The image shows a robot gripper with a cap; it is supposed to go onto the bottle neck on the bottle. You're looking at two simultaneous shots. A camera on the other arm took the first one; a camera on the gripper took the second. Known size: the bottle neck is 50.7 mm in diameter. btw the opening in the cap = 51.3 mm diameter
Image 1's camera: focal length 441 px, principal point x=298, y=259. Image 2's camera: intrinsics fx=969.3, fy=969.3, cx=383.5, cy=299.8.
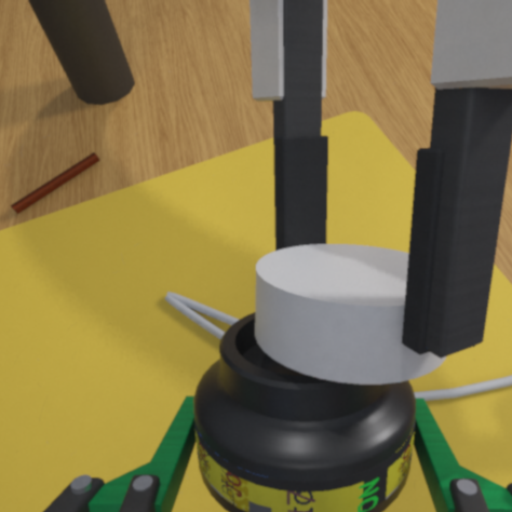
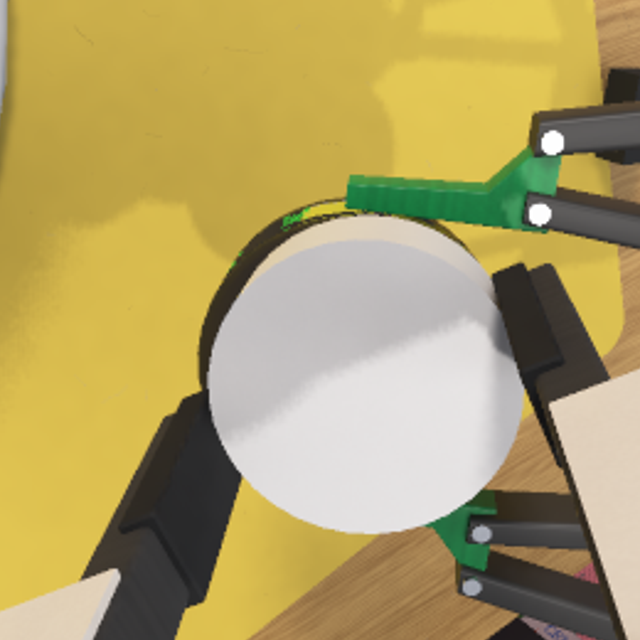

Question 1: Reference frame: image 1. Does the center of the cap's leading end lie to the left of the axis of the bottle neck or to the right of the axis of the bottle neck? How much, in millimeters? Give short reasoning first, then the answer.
Leading end at x=349, y=333, bottle neck at x=304, y=337
Gap along the axis ≈ 3.0 mm
Pushed straight on, it lands at x=349, y=342
Its miss has a component of 44.6 px to the right
Scale that way ≈ 3.38 px/mm
Offset = 44.6 / 3.38 = 13.2 mm
So: Right, 13.2 mm

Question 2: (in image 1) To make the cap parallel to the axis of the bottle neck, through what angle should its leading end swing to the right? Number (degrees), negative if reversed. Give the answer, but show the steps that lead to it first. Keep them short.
Leading end at x=349, y=333
10 mm back along its center line: x=352, y=300
If it were straight, that would be at x=350, y=301
The difference has a component of 1.4 px to the right
At about 3.54 px/mm, that's 1.4 / 3.54 = 0.4 mm
Its tail end leans asin(0.4 / 10) = 2° that way, so its leading end points to the left
So: 2

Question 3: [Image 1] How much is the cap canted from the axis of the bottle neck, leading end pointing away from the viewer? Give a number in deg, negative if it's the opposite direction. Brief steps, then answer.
Leading end at x=349, y=333
10 mm back along its center line: x=352, y=300
If it were straight, that would be at x=350, y=301
The difference has a component of 0.5 px away from the viewer
At about 1.41 px/mm, that's 0.5 / 1.41 = 0.4 mm
Its tail end leans asin(0.4 / 10) = 2° that way, so its leading end points toward the viewer
So: -2

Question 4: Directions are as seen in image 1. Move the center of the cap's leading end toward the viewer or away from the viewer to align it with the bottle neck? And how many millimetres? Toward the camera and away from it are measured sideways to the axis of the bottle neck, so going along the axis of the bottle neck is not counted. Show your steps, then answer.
Image 1: leading end at x=349, y=333, bottle neck at x=304, y=337
Image 2: leading end at x=371, y=354, bottle neck at x=348, y=406
Let g be the gap along the axis, d the offset away from image 1's camera, and s the offset to the right in image 1
s ≈ 13.2 mm
In image 1 it looks 1.2 mm out along the axis: 0.88 g + 0.47 d - 0.03 s = 1.2
In image 2 it looks 3.2 mm across the axis (right is positive): -1.0 d + 0.06 s = 3.2
Solving: g = 3.1 mm, d = -2.4 mm
So: Away, 2.4 mm
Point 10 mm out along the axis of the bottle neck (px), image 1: x=304, y=306
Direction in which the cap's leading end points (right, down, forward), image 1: [-0.04, 0.96, 0.28]
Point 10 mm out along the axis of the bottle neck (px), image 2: x=346, y=429
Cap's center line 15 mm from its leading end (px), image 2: x=366, y=383
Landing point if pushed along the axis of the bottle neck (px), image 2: x=371, y=348
